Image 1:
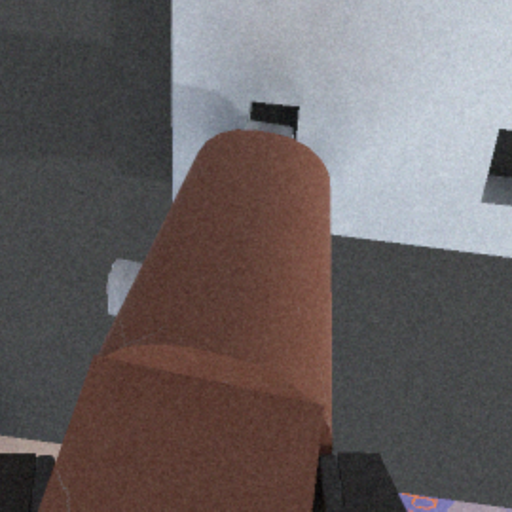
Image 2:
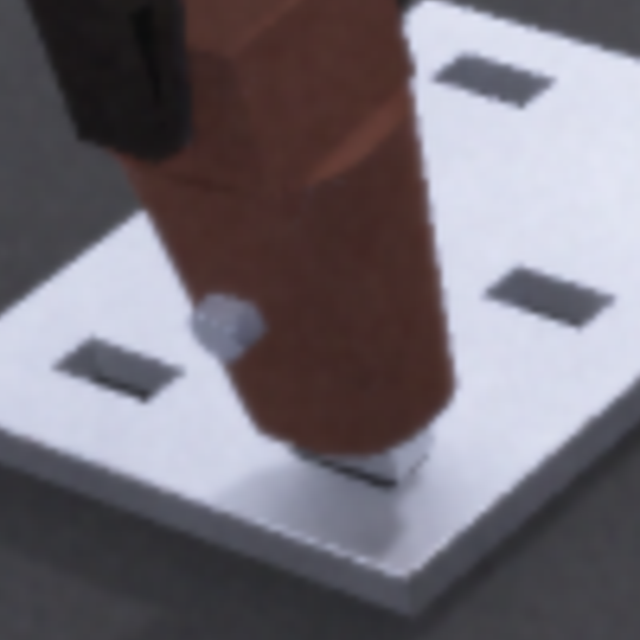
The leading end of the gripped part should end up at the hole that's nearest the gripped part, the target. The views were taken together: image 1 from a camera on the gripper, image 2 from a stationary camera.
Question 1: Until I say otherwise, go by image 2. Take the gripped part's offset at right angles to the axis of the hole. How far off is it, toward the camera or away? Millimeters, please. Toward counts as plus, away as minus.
+1.9 mm
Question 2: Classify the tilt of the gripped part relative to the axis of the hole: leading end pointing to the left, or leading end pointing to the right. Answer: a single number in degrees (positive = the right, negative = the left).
5
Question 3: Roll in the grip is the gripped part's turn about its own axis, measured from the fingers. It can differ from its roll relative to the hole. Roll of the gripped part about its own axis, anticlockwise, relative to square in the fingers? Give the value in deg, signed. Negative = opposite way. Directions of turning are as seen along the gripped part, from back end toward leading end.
-1
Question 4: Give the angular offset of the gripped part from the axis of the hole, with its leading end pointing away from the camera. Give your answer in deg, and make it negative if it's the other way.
0
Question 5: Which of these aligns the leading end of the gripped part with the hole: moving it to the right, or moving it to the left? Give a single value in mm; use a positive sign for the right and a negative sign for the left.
-1.6
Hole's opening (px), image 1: (271, 141)
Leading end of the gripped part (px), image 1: (269, 157)
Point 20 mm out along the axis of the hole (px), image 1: (260, 239)
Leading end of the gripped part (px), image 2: (370, 453)
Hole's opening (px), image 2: (357, 454)
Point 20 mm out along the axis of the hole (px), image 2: (331, 323)
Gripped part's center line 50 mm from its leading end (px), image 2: (265, 123)
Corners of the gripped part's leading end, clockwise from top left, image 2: (309, 455), (343, 424), (431, 450), (398, 482)
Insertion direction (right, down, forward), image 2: [0.09, 0.80, 0.60]
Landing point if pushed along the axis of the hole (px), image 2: (372, 460)
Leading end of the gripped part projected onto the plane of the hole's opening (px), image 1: (269, 151)
